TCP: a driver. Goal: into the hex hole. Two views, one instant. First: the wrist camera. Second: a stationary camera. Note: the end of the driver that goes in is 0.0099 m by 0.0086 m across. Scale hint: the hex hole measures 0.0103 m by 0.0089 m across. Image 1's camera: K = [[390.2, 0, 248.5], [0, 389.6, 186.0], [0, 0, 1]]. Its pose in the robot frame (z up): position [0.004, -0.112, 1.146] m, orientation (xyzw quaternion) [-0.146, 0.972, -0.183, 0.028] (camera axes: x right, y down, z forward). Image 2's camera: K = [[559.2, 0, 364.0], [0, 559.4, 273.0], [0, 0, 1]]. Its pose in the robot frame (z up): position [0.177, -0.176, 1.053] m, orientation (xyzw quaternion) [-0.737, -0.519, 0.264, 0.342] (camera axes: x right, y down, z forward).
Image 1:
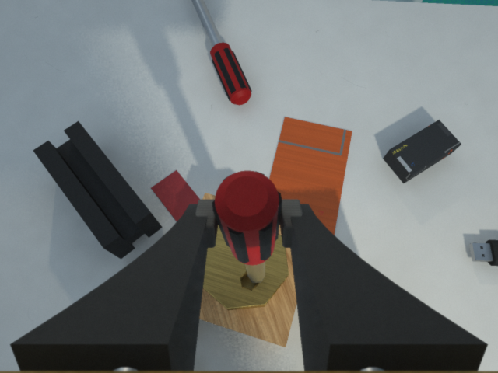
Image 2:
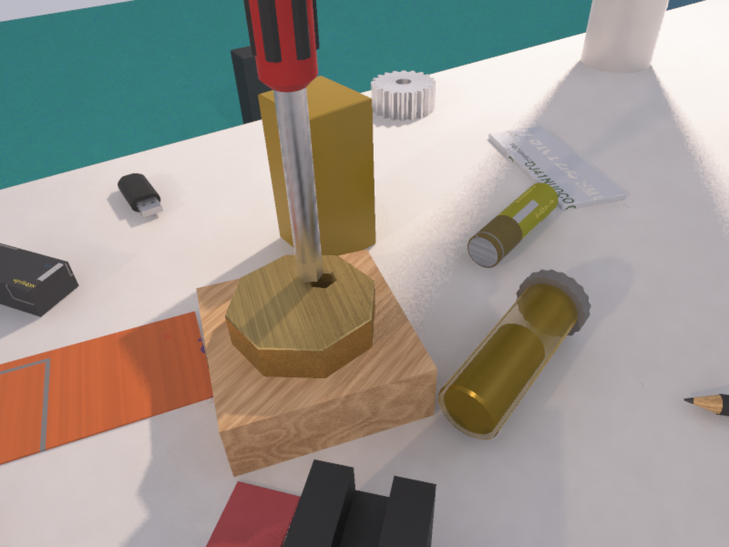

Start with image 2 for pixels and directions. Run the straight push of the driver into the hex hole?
No. Swing the driver's back end 2° away from the camera, pivoting on its tip. Twist it 17° clockwise, as seen from its back end. Move the driver 4 mm right and 2 mm toward the camera. Then push it straight in.
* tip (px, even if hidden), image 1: (256, 275)
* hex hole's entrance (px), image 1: (249, 280)
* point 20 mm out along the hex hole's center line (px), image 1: (249, 274)
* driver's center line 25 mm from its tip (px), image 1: (255, 267)
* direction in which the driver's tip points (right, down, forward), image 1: [0.04, 0.37, 0.93]
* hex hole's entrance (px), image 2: (321, 279)
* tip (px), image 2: (310, 275)
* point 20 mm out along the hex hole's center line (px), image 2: (317, 236)
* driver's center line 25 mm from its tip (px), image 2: (304, 223)
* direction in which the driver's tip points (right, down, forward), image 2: [0.02, 0.75, 0.66]
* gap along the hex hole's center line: 0 mm
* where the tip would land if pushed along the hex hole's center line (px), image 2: (310, 276)
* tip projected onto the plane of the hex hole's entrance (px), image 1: (256, 275)
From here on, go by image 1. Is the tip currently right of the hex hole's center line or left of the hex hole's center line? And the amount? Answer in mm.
4 mm right
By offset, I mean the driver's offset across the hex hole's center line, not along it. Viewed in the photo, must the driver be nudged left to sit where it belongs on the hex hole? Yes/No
Yes
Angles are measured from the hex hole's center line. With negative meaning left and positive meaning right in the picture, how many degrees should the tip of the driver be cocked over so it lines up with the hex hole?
-2°
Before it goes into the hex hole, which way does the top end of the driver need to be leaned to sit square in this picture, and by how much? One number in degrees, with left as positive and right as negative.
-2°
